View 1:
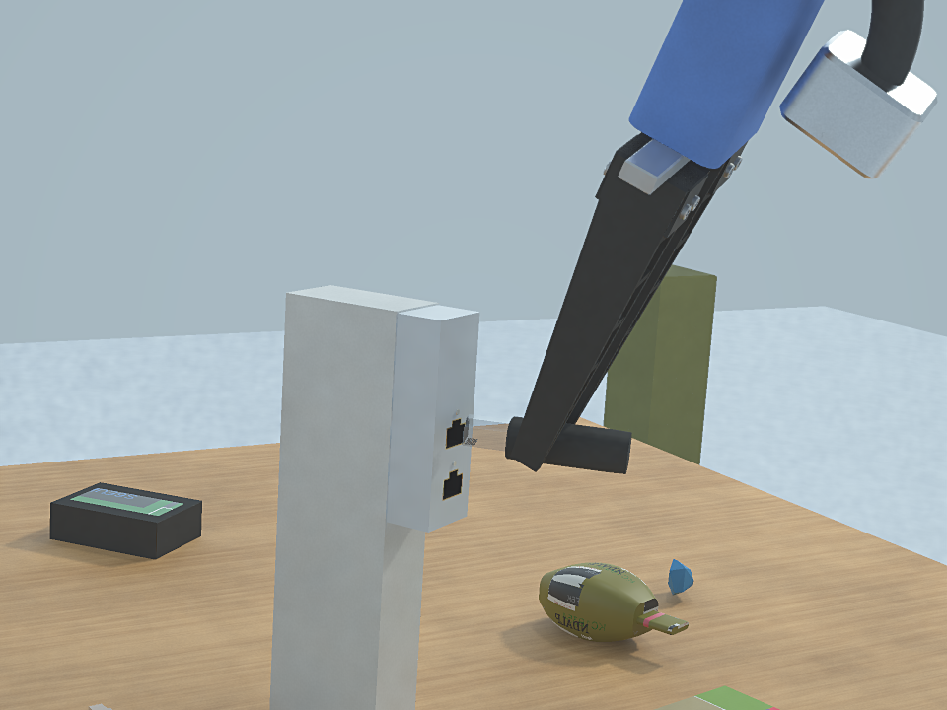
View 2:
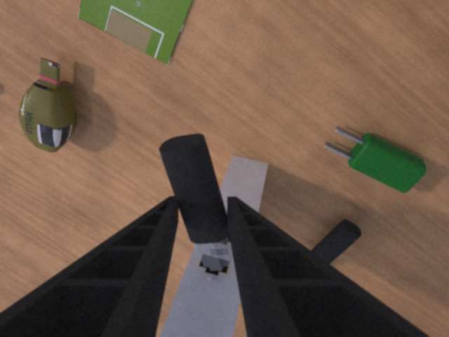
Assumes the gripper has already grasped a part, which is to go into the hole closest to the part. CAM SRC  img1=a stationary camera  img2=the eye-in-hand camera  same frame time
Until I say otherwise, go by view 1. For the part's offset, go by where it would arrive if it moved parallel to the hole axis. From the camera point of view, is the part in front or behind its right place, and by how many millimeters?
In front, 2.6 mm
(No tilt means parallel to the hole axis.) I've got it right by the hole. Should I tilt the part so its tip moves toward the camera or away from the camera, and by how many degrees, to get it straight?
Tip away from the camera, 22°
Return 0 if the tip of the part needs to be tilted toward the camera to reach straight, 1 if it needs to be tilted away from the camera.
1
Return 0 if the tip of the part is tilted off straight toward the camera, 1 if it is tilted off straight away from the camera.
0
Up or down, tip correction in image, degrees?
Up 4°
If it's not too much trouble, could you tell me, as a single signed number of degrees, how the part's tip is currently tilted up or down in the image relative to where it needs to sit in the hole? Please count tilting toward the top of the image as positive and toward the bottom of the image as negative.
-4°
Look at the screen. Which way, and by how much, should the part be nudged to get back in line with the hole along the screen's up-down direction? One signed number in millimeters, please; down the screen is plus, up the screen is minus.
+2.2 mm
